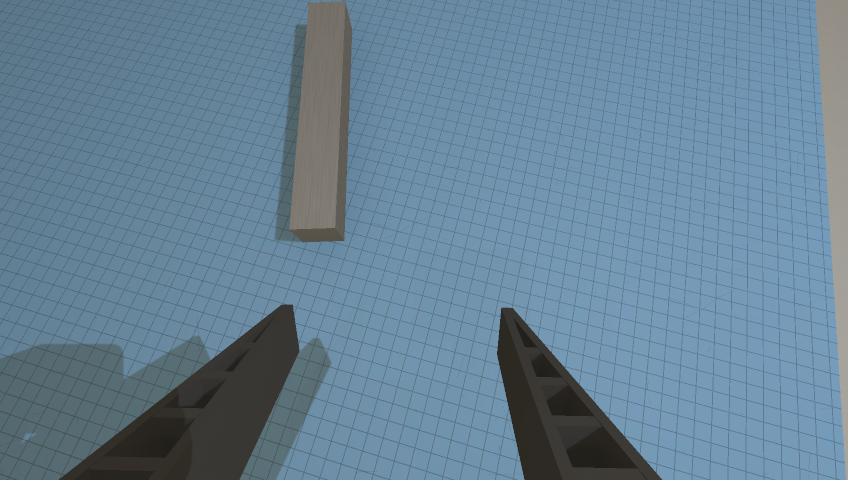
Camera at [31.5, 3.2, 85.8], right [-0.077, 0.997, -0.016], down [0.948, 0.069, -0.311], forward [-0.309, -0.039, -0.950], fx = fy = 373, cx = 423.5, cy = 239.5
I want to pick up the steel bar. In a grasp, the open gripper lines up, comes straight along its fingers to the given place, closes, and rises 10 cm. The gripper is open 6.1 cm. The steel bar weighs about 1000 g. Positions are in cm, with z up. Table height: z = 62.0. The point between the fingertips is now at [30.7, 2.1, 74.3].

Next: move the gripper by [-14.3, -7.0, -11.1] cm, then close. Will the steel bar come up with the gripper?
Yes.

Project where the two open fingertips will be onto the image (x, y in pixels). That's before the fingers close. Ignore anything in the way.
[289, 128] and [374, 129]
